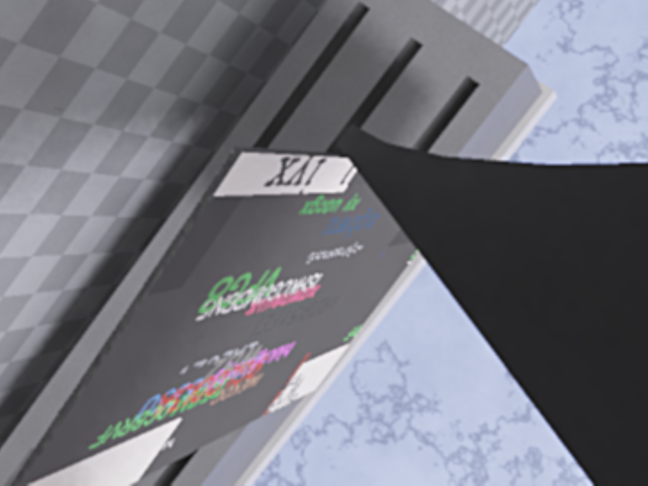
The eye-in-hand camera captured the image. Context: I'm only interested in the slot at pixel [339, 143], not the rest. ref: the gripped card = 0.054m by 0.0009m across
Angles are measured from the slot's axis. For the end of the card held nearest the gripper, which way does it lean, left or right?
left
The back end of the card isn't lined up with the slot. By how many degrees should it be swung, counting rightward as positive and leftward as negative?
+7°
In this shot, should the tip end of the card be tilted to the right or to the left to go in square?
It should be tilted to the left.
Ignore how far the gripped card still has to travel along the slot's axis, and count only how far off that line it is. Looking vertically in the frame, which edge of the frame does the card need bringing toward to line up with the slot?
The top edge
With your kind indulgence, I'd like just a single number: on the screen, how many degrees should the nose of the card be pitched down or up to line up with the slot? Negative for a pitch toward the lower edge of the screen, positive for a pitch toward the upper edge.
-2°
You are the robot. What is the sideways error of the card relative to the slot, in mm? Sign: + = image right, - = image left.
+15 mm
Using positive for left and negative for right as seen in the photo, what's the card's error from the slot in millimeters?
-15 mm
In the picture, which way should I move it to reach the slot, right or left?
left
